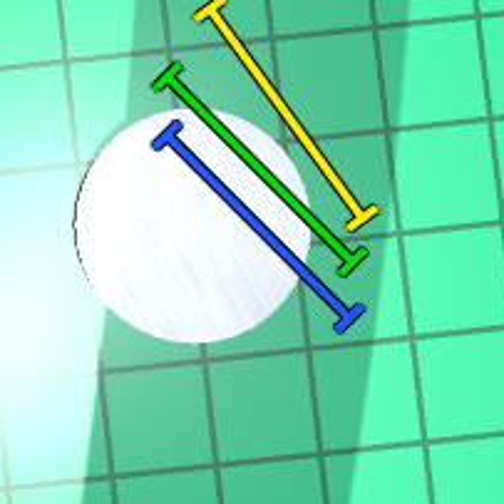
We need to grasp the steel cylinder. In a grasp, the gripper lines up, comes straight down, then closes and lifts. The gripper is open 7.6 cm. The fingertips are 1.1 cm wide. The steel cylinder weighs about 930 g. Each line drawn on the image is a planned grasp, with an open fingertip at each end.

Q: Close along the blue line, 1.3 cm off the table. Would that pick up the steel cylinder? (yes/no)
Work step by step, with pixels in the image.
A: Open fingertips: (166, 135) and (349, 318)
Way in: a finger hits the steel cylinder at (159, 139).
Answer: no
